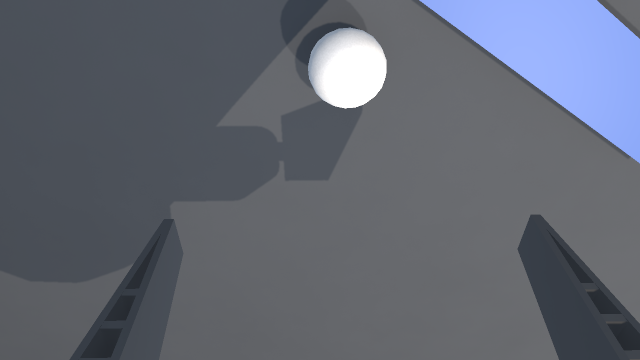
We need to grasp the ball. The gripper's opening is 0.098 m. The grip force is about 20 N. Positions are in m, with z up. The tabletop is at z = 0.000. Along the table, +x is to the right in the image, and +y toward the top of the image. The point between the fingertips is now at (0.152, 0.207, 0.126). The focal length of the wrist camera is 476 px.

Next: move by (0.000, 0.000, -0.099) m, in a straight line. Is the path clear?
Yes.

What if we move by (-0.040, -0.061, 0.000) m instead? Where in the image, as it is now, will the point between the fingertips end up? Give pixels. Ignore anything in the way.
(234, 352)

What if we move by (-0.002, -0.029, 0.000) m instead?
(340, 297)

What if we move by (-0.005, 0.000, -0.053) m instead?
(329, 130)

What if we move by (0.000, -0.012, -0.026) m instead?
(345, 202)

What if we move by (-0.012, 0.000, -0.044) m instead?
(310, 145)

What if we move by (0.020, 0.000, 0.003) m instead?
(423, 241)

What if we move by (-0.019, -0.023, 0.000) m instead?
(286, 287)
